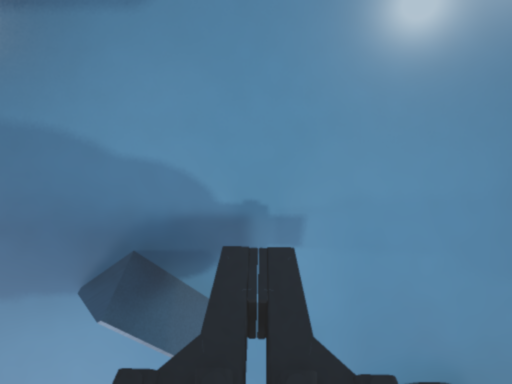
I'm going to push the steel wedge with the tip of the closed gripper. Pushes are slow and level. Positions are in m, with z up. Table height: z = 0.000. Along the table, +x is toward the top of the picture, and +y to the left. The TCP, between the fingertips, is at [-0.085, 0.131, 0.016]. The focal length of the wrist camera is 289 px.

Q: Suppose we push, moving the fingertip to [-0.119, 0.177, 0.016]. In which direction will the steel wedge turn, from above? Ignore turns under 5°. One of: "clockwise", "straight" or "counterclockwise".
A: counterclockwise
